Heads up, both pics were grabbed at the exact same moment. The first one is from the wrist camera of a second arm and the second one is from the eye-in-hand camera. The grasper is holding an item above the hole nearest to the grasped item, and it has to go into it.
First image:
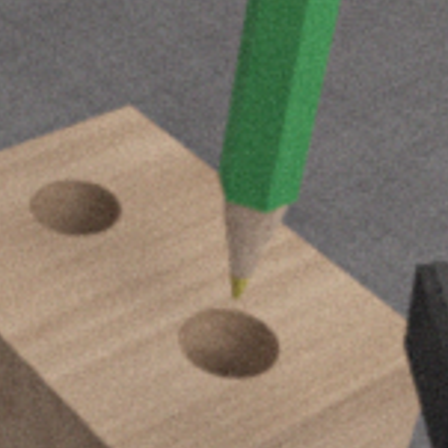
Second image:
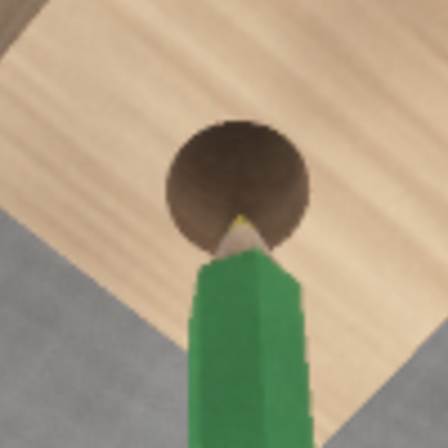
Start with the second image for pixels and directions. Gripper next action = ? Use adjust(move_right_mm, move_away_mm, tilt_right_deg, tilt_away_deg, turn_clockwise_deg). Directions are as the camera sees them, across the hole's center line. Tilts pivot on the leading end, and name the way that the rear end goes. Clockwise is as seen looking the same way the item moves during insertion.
adjust(-0.2, 0.2, 0, 0, 0)
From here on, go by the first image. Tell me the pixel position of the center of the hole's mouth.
(228, 342)
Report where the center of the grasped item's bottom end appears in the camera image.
(236, 296)
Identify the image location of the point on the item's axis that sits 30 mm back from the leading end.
(279, 68)
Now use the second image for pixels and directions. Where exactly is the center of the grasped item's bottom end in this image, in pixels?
(241, 221)
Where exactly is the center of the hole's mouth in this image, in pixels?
(237, 190)
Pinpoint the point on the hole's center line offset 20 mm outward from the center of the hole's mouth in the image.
(241, 292)
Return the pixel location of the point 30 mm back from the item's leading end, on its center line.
(248, 391)
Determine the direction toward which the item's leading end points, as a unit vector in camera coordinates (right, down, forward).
[0.01, -0.58, 0.82]
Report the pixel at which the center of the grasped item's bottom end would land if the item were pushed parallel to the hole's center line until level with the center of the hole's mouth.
(240, 188)
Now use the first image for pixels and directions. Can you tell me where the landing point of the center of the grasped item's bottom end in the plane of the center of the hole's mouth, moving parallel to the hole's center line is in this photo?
(227, 341)
